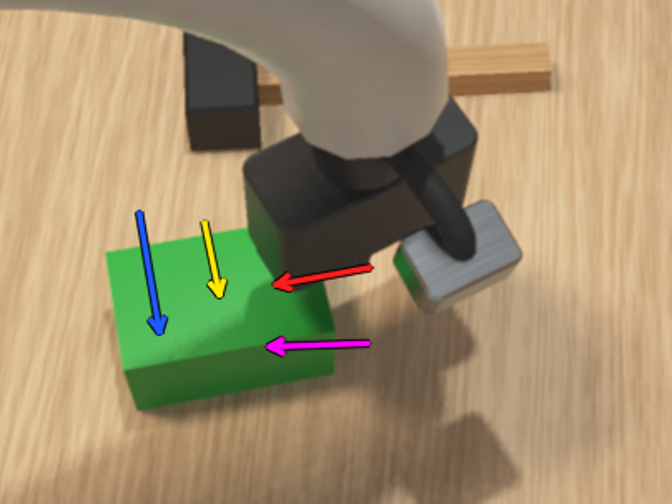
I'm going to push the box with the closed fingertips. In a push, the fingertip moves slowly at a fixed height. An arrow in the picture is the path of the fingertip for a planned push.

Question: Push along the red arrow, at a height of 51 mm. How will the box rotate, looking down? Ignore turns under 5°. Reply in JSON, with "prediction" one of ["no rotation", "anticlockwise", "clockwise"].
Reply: {"prediction": "no rotation"}
